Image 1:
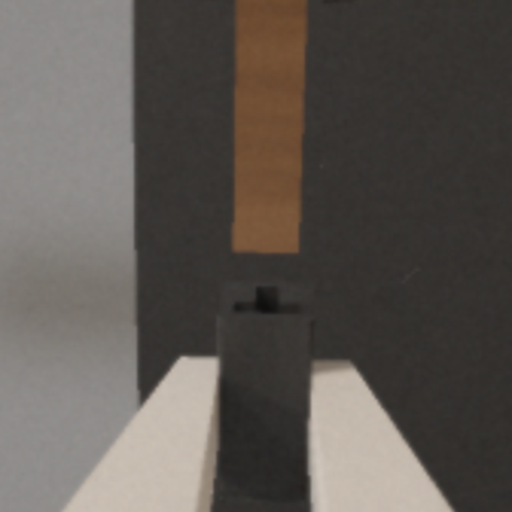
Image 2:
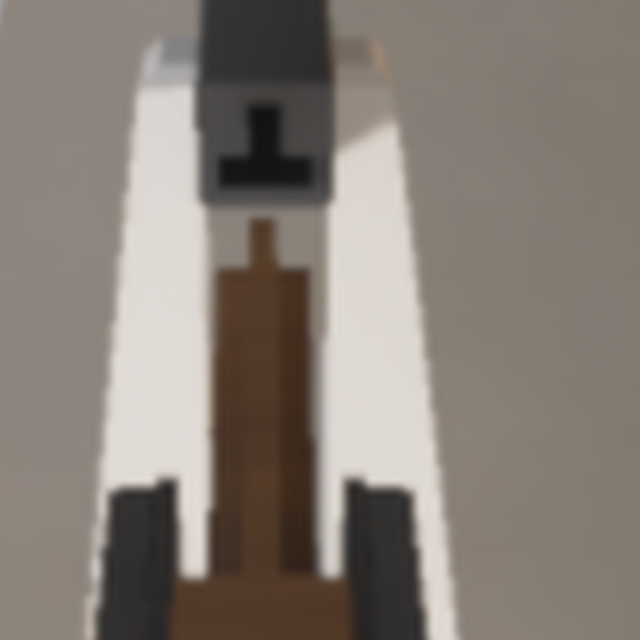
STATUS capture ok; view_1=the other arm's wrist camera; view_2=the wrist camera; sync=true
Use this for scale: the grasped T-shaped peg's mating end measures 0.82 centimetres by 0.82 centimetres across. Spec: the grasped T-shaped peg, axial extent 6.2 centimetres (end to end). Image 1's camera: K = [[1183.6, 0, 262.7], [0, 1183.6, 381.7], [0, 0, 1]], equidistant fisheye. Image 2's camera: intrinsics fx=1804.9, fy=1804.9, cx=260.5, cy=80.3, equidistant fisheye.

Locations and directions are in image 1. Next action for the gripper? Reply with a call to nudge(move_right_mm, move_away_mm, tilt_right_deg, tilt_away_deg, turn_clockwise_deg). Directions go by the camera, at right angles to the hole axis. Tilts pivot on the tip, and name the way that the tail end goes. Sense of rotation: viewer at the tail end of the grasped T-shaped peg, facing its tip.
nudge(0.3, 4.8, 0, 3, -1)
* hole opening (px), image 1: x=267, y=299
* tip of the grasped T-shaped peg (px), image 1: x=266, y=239
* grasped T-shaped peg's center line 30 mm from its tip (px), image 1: x=271, y=13
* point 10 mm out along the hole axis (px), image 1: x=269, y=231
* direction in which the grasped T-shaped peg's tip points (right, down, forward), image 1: [-0.02, 0.86, 0.50]
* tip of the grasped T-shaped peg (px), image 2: x=263, y=256
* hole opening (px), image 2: x=265, y=147
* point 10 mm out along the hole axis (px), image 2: x=265, y=205
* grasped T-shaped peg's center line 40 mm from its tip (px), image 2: x=261, y=591
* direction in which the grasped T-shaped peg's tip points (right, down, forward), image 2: [0.00, -0.51, 0.86]
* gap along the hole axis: 11 mm
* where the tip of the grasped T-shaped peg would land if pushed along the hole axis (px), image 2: x=263, y=192
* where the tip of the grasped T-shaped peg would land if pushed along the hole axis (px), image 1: x=264, y=314
